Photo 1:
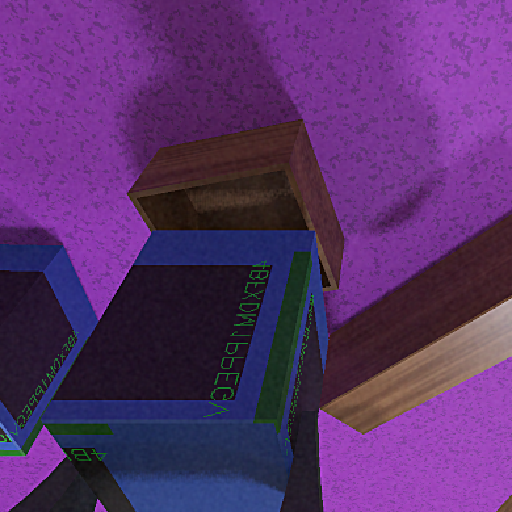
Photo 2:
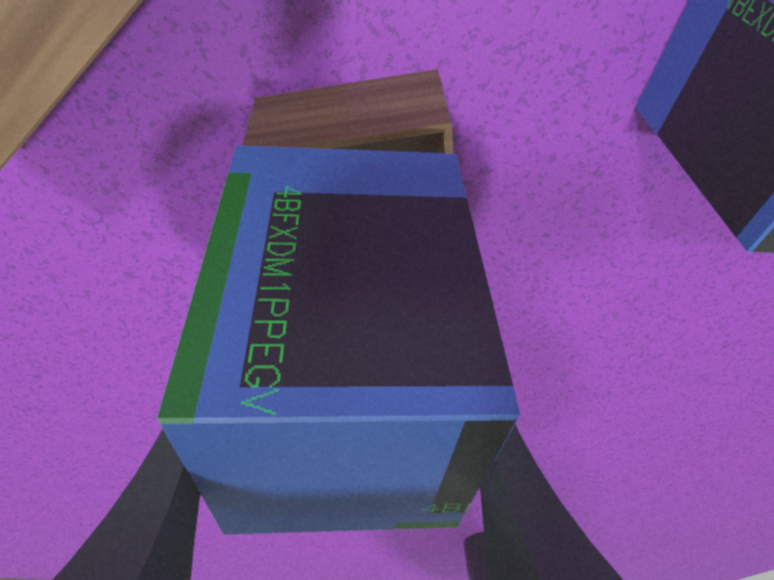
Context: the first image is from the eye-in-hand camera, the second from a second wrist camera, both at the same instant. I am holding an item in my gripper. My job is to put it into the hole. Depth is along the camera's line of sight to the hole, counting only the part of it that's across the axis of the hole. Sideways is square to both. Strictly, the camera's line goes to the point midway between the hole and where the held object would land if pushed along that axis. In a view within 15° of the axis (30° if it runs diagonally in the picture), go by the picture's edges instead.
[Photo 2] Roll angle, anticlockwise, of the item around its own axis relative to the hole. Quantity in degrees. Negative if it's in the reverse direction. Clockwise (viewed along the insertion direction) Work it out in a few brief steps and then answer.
Across its leading end, its midline runs from (253, 228) to (437, 232)
Matched to the hole, that would run from (257, 243) to (438, 218)
So it's rolled about 12° clockwise
Answer: -12
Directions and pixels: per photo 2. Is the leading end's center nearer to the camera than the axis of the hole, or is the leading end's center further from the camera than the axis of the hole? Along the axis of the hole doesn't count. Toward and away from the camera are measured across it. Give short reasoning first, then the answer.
Photo 2: leading end at (347, 230), hole at (363, 220)
Photo 1: leading end at (248, 288), hole at (240, 245)
Let g be the gap along the axis, d the offset away from photo 2's camera, and s the offset to the right in photo 2
s ≈ -4.3 mm
In photo 2 it looks 2.5 mm out along the axis: 0.65 g + 0.76 d + 0.02 s = 2.5
In photo 1 it looks 12.4 mm out along the axis: 0.66 g - 0.67 d + 0.34 s = 12.4
Solving: g = 13.1 mm, d = -7.8 mm
Answer: Nearer
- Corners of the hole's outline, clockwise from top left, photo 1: (136, 198), (284, 169), (331, 286), (203, 306)
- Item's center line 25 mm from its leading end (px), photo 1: (229, 347)
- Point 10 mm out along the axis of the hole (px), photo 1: (232, 264)
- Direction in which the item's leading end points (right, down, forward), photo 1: [0.00, -0.63, 0.78]
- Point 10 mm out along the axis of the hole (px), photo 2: (363, 244)
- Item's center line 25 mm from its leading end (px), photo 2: (346, 305)
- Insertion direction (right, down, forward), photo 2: [-0.05, -0.74, 0.67]
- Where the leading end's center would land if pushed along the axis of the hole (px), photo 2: (347, 199)
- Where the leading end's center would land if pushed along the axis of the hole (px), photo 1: (257, 262)
